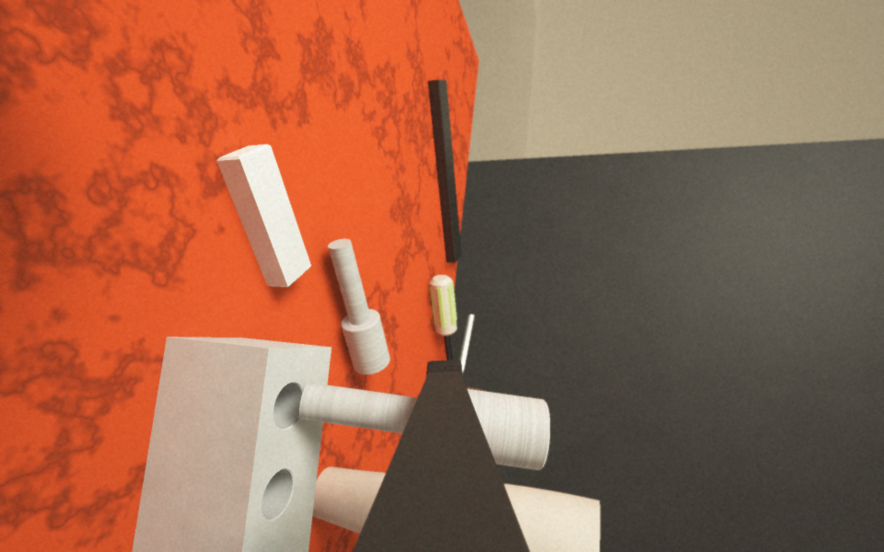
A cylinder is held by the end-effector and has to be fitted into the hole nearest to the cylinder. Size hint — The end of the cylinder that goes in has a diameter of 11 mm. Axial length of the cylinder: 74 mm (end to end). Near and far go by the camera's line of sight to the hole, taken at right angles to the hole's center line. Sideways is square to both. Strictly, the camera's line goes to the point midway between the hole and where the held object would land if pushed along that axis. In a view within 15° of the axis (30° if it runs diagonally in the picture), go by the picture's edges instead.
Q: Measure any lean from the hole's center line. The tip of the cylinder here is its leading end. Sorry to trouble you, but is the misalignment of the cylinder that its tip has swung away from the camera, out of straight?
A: No
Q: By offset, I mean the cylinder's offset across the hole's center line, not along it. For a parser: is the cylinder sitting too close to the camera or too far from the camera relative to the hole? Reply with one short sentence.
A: It is too far from the camera.
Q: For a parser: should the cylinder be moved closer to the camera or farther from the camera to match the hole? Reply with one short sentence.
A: It should be moved closer to the camera.
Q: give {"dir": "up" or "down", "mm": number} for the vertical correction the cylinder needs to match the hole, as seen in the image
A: {"dir": "down", "mm": 2.2}
